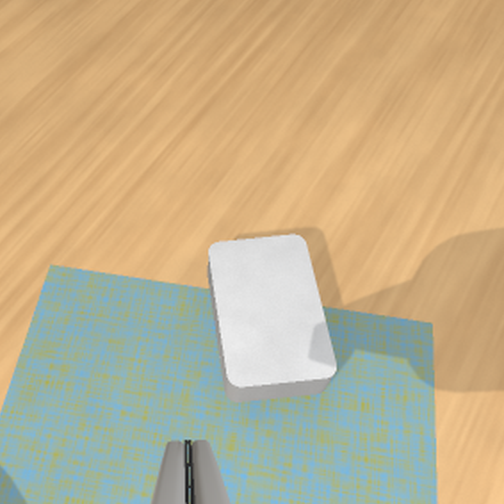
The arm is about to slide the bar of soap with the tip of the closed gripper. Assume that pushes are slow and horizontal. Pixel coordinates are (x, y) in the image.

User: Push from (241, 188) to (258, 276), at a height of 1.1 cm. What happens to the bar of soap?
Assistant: It slides along with almost no turn.
